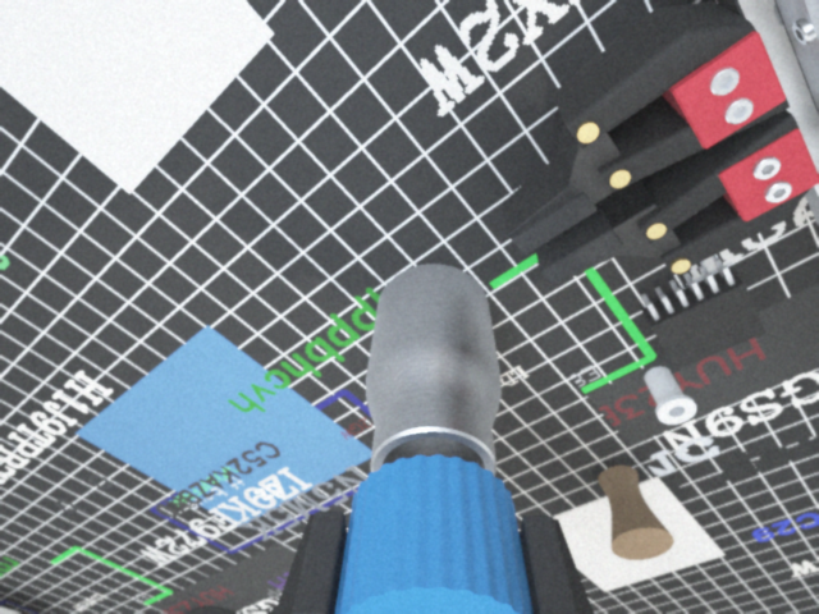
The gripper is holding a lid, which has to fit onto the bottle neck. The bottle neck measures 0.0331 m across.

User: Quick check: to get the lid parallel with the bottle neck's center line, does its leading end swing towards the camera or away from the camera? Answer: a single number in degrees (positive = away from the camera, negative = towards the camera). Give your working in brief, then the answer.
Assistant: Leading end at (432, 511)
20 mm back along its center line: (433, 595)
If it were straight, that would be at (432, 599)
The difference has a component of 3.8 px towards the camera
At about 2.29 px/mm, that's 3.8 / 2.29 = 1.7 mm
Its back end leans asin(1.7 / 20) = 5° that way, so its leading end points away from the camera
Answer: -5

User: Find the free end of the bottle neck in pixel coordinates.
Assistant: (433, 471)

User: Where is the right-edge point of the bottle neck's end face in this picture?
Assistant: (494, 472)

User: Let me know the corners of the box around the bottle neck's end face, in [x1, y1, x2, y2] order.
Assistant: [373, 431, 494, 507]

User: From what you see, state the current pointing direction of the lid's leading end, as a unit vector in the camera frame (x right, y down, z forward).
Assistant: [0.03, -0.50, 0.86]

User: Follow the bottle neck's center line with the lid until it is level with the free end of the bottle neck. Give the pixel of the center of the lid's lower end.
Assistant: (432, 471)
